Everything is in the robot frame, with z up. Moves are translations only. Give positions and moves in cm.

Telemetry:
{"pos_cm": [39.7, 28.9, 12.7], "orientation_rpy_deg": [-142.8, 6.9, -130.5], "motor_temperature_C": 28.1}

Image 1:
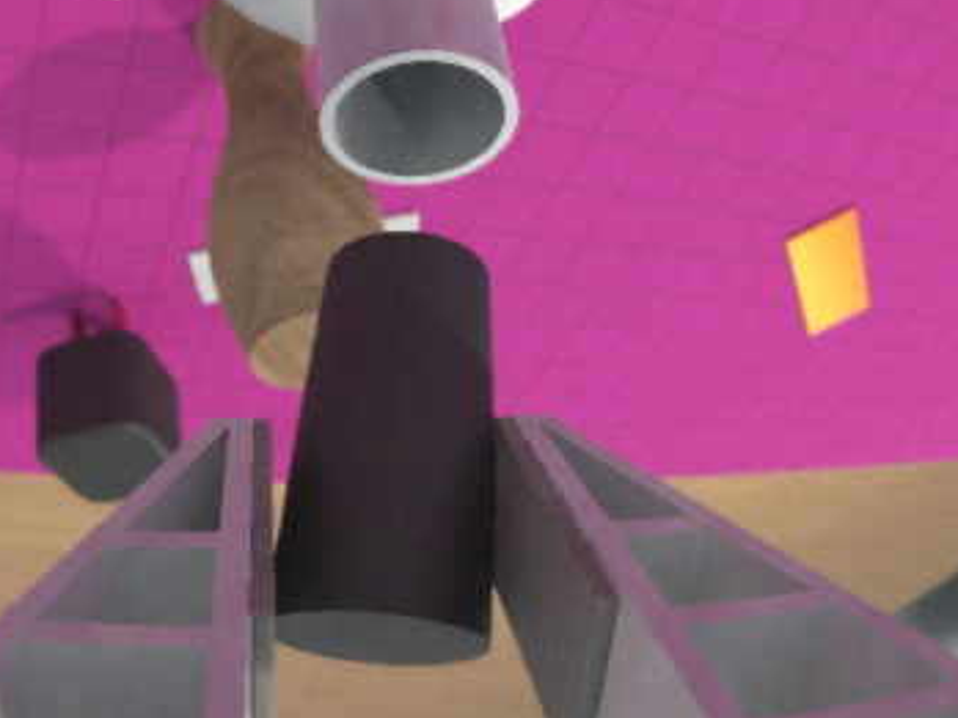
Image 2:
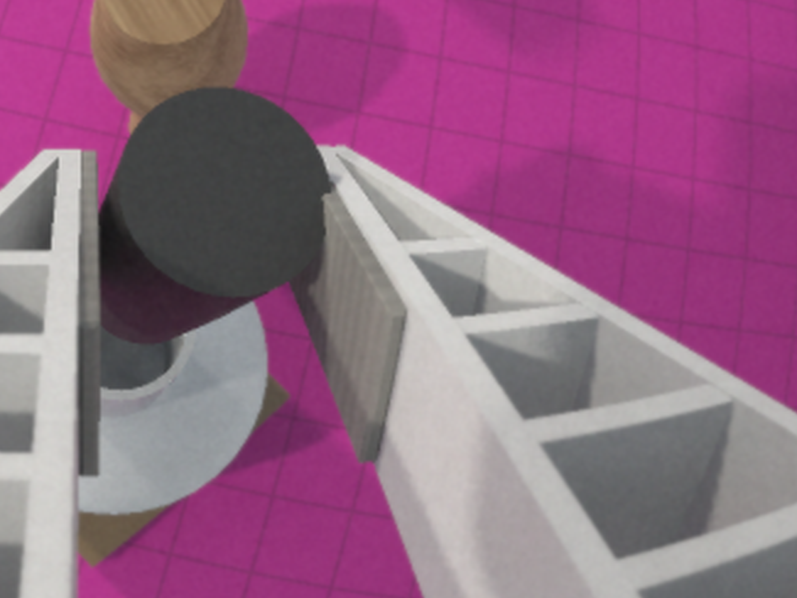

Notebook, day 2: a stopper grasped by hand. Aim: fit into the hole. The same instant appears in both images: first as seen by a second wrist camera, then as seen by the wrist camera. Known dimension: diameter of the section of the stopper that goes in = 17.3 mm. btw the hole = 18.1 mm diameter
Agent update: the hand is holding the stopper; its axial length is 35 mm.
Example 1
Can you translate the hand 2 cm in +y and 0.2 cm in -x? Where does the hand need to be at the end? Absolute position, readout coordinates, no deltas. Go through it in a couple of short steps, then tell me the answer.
Now at [39.7, 28.9, 12.7]
Move by [-0.2, 2.0, 0.0]
x: 39.7 - 0.2 = 39.5
y: 28.9 + 2.0 = 30.9
z: 12.7 + 0.0 = 12.7
Final answer: [39.5, 30.9, 12.7]
